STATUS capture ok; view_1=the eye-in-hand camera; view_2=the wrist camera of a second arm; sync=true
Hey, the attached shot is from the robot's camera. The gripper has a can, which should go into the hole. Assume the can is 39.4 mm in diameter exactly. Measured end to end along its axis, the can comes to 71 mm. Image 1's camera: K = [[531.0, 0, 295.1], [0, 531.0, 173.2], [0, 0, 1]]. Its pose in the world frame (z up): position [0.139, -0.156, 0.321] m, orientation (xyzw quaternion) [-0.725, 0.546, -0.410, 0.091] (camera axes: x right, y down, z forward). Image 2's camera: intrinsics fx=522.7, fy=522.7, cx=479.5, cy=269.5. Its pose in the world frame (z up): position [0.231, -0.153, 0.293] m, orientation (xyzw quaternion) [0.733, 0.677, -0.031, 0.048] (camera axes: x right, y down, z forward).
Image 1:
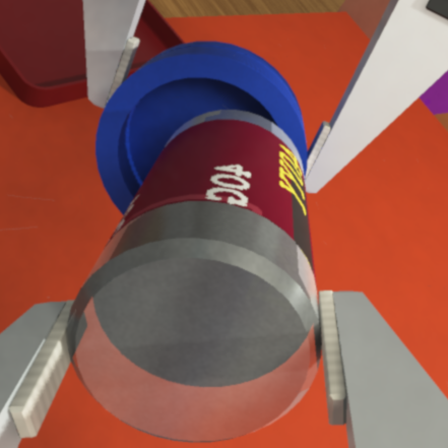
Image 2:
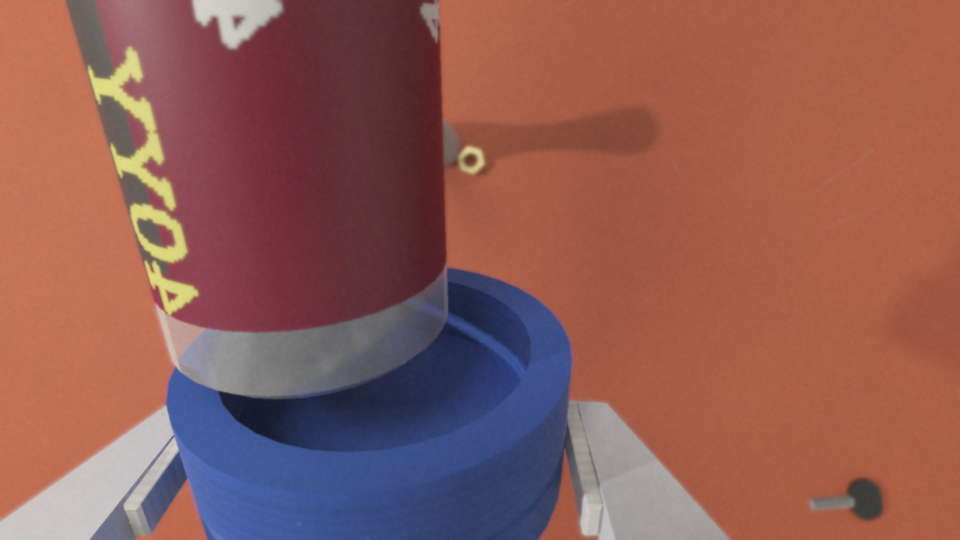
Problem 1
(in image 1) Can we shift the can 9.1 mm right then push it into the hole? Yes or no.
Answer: No. That move goes the wrong way. Move the can 9.1 mm left. Then push it straight in.
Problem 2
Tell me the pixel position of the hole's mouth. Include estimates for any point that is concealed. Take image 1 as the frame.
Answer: (202, 160)
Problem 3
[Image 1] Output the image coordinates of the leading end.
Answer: (232, 176)
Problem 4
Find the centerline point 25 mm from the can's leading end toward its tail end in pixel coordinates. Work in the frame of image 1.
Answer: (223, 218)
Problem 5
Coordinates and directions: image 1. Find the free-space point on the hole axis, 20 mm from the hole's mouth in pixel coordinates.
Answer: (191, 189)
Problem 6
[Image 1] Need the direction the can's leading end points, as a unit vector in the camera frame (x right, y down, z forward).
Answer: [-0.03, -0.38, 0.92]
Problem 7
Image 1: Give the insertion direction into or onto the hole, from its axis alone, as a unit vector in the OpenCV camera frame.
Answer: [-0.03, -0.38, 0.92]
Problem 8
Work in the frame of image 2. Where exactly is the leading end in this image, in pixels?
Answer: (319, 324)
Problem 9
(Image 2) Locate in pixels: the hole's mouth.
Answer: (381, 341)
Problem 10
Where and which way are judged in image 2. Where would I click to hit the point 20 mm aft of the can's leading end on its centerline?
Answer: (300, 197)
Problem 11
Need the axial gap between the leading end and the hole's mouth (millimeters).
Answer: 3.2
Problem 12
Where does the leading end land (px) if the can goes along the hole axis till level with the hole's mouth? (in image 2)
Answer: (321, 342)
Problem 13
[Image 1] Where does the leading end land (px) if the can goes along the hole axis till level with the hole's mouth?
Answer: (233, 172)
